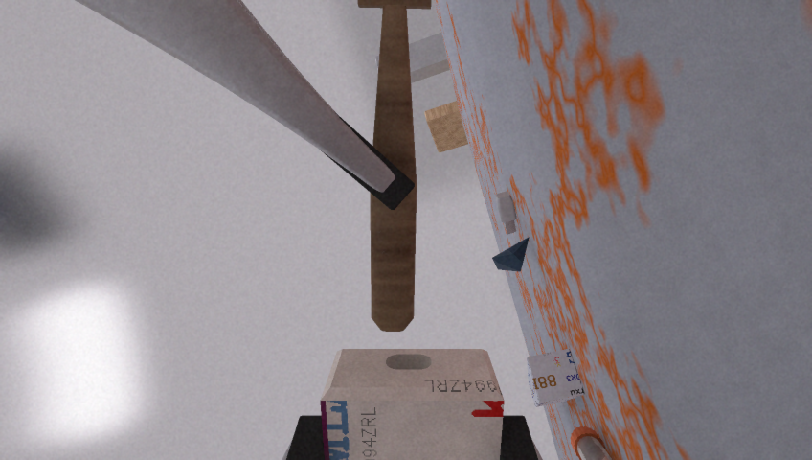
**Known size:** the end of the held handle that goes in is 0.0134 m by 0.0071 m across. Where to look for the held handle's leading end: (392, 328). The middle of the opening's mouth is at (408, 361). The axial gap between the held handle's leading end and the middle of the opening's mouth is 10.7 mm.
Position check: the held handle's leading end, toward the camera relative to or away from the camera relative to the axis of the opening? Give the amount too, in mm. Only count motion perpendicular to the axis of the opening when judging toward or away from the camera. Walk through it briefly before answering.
Leading end at (392, 328), opening at (408, 361)
Gap along the axis ≈ 10.7 mm
Pushed straight in, it lands at (392, 357)
Its miss has a component of 4.1 px away from the camera
Scale that way ≈ 1.8 px/mm
Offset = 4.1 / 1.8 = 2.3 mm
Answer: Away, 2.3 mm
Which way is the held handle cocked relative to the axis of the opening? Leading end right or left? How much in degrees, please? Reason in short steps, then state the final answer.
Leading end at (392, 328)
50 mm back along its center line: (393, 168)
If it were straight, that would be at (389, 168)
The difference has a component of 3.6 px right
At about 3.55 px/mm, that's 3.6 / 3.55 = 1.0 mm
Its back end leans asin(1.0 / 50) = 1° that way, so its leading end points left
Answer: Left, 1 deg
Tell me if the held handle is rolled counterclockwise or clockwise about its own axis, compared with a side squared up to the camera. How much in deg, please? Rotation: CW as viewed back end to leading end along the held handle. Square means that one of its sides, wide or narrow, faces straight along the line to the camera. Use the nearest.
Clockwise, 3 deg
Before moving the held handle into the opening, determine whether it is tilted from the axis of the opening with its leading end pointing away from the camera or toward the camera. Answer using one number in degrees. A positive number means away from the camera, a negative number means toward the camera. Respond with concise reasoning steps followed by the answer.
If it were straight, the held handle would be seen about 61° from end-on
It's seen about 61° from end-on
Its back end leans 61 - 61 = 0°
Answer: 0
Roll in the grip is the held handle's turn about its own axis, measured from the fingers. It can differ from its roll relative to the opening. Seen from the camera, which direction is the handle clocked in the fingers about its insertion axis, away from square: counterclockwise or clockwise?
clockwise
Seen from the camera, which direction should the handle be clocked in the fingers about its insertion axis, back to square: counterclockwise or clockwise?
counterclockwise
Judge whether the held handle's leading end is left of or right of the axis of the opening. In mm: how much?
Left, 5.1 mm
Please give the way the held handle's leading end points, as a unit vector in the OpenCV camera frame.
[-0.02, 0.97, 0.26]
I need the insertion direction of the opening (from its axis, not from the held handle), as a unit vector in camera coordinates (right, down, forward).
[0.00, 0.96, 0.27]
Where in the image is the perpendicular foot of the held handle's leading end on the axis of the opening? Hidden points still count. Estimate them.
(408, 331)
